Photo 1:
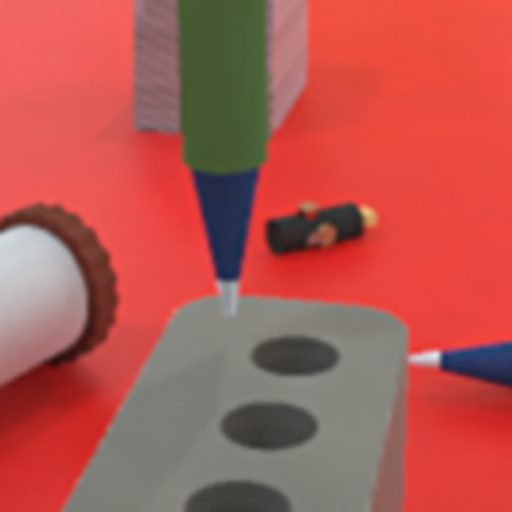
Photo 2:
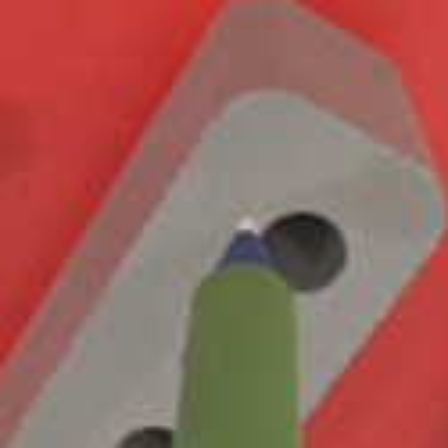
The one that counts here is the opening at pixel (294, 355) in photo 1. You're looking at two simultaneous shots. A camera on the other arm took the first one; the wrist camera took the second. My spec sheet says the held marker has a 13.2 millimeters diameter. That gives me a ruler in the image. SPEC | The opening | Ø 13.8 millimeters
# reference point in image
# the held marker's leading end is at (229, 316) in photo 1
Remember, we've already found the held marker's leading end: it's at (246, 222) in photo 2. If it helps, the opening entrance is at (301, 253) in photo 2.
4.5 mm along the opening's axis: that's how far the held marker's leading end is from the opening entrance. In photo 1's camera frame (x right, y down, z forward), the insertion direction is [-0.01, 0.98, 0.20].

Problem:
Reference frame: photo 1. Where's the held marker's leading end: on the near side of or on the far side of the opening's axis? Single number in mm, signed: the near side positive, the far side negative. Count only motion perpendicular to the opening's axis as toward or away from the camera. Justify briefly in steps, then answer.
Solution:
Photo 1: leading end at (229, 316), opening at (294, 355)
Photo 2: leading end at (246, 222), opening at (301, 253)
Let g be the gap along the axis, d the offset away from photo 1's camera, and s the offset to the right in photo 1
s ≈ -10.1 mm
In photo 1 it looks 5.7 mm out along the axis: 0.9 g + 0.44 d + 0.01 s = 5.7
In photo 2 it looks -5.3 mm out along the axis: 0.46 g - 0.79 d + 0.41 s = -5.3
Solving: g = 4.5 mm, d = 4.1 mm
Answer: -4.1

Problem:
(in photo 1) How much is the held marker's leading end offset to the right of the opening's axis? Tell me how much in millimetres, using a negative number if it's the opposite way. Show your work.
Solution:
Leading end at (229, 316), opening at (294, 355)
Gap along the axis ≈ 4.5 mm
Pushed straight in, it lands at (229, 343)
Its miss has a component of 66.0 px left
Scale that way ≈ 6.51 px/mm
Offset = 66.0 / 6.51 = 10.1 mm
Answer: -10.1
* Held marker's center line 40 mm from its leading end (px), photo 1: (222, 64)
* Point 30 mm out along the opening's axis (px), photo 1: (297, 167)
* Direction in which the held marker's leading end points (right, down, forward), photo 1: [0.02, 0.98, 0.21]
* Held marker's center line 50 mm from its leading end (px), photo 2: (237, 423)
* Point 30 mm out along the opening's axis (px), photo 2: (313, 361)
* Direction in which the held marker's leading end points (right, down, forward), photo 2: [0.03, -0.45, 0.89]
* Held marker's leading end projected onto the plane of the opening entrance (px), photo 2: (246, 208)
